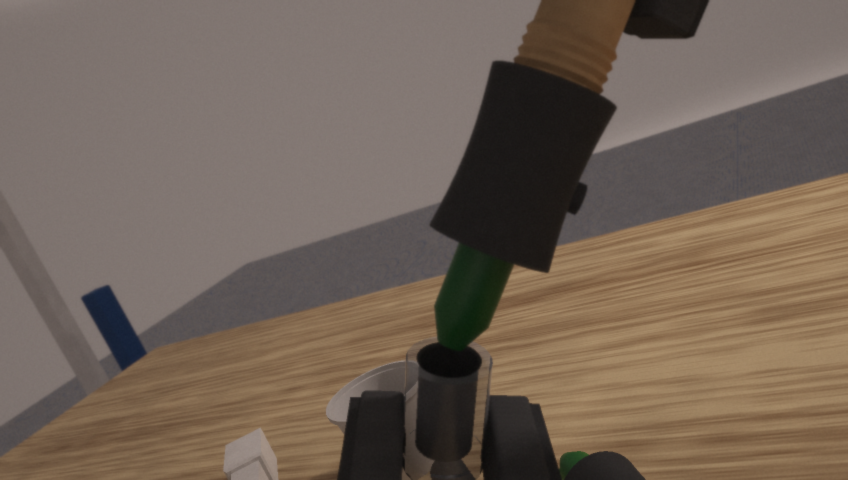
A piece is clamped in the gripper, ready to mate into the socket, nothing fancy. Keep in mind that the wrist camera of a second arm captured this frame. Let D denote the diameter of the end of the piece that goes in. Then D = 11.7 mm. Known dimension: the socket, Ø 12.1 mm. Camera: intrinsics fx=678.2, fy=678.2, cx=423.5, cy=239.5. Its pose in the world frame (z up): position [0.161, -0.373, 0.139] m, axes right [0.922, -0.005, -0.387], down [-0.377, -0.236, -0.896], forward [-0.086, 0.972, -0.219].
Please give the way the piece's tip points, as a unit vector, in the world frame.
[-0.69, -0.09, -0.72]

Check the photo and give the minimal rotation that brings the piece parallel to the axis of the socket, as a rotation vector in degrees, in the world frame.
[12, -19, -9]

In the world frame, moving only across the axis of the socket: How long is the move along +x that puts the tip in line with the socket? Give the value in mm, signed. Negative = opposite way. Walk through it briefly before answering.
Move right ≈ 0.1 mm, along [0.90, -0.07, -0.44]
Move to the far side ≈ 0.0 mm, along [0.13, 0.98, 0.12]
x: 0.1 × 0.9 + 0.0 × 0.13 = 0.1 mm
Answer: 0.1

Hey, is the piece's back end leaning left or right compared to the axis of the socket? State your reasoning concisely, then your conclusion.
Tip at [449, 344]
50 mm back along its center line: [545, 105]
If it were straight, that would be at [467, 92]
The difference has a component of 83.8 px right
At about 5.59 px/mm, that's 83.8 / 5.59 = 15.0 mm
Its back end leans asin(15.0 / 50) = 17° that way, so its tip points left
Answer: Right

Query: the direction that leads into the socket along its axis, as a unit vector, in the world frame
[-0.42, 0.17, -0.89]

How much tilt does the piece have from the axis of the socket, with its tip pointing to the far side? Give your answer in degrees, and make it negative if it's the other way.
-17

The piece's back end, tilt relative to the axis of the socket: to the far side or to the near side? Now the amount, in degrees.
17 degrees to the far side

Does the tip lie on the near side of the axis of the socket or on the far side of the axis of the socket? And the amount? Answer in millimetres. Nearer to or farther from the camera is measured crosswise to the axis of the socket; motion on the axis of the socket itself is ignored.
0.0 mm

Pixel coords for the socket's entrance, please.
[449, 358]

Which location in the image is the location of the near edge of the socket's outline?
[448, 376]

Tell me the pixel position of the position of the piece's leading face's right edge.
[462, 349]

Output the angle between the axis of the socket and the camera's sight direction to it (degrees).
57

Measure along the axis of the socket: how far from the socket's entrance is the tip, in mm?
3.3 mm

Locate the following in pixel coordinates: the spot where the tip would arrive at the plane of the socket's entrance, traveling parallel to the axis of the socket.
[448, 358]

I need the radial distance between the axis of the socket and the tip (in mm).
0.1
